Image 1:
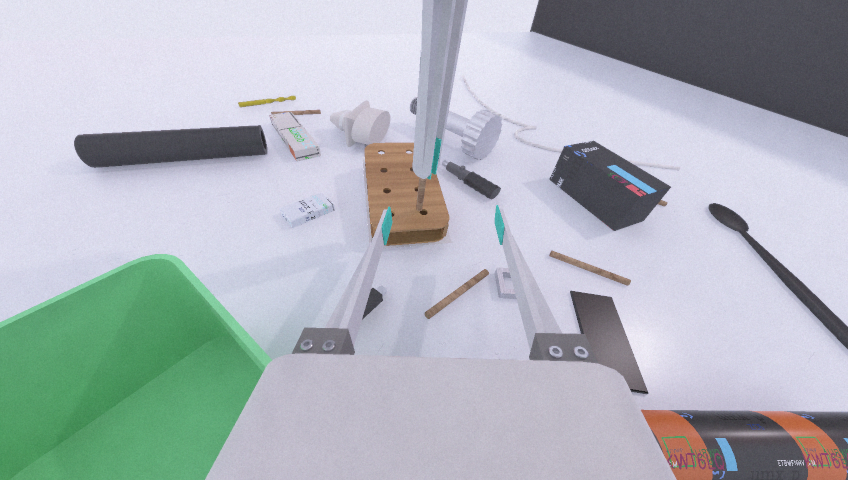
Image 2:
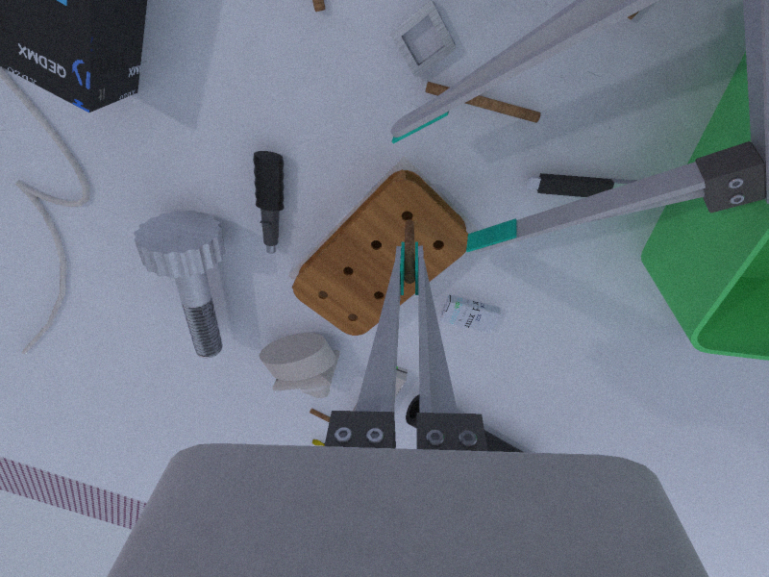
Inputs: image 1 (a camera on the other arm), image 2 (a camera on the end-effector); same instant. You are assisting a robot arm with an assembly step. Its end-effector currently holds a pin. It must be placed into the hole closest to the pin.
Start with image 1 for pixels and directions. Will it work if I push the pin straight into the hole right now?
No. Move the pin 3.7 mm right and 0.6 mm toward the camera. Then push it straight in.
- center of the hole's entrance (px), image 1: (423, 212)
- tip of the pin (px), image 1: (419, 209)
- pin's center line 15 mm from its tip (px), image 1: (420, 194)
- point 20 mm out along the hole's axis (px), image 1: (426, 192)
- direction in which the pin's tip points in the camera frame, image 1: [-0.10, 0.61, 0.79]
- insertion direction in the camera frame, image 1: [-0.10, 0.62, 0.78]
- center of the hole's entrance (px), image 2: (407, 216)
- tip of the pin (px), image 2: (409, 223)
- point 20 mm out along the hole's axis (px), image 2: (406, 232)
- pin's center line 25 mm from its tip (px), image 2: (409, 245)
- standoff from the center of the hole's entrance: 1.6 mm
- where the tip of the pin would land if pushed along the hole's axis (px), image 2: (409, 222)
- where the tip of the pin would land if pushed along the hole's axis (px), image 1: (418, 210)

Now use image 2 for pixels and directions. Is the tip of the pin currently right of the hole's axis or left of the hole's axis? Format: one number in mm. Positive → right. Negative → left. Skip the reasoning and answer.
1.4

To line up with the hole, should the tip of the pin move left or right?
left
